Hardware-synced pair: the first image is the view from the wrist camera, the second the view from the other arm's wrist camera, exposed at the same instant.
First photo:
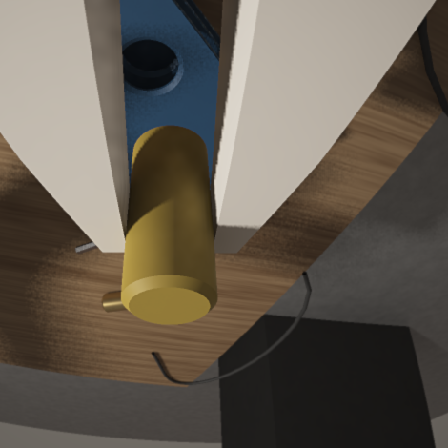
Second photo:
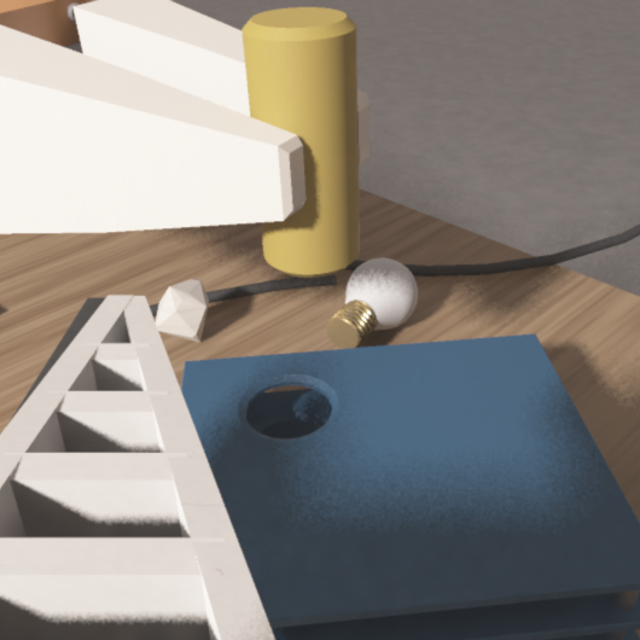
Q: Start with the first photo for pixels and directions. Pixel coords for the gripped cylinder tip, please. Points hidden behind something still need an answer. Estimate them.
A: (170, 150)
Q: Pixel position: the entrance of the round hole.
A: (148, 67)
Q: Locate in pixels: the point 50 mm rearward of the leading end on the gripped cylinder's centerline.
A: (169, 283)
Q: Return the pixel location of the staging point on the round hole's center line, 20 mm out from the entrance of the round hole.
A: (145, 96)
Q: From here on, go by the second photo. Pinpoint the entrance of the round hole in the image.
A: (288, 405)
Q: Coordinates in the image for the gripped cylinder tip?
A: (312, 257)
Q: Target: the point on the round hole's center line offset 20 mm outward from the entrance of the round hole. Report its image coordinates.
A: (283, 347)
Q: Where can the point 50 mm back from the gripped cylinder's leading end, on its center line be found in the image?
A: (300, 51)
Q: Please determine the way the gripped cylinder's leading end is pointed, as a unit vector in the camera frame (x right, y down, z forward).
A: [0.03, 0.83, 0.56]
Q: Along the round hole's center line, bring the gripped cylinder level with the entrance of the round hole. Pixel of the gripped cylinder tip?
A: (320, 392)
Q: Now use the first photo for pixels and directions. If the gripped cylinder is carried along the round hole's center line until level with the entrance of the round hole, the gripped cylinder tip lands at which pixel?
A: (170, 77)
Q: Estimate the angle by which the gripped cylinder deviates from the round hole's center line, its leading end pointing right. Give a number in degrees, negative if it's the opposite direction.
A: 0.0
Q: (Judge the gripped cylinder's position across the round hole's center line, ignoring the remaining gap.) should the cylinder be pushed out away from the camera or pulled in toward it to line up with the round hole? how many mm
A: pulled in toward the camera, 4 mm
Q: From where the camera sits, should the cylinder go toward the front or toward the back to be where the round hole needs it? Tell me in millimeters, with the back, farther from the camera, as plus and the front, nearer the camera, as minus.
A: -4 mm
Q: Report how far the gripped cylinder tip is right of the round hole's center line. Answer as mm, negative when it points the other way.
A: 9
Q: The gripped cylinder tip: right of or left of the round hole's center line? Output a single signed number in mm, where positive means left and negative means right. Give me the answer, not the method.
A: -9
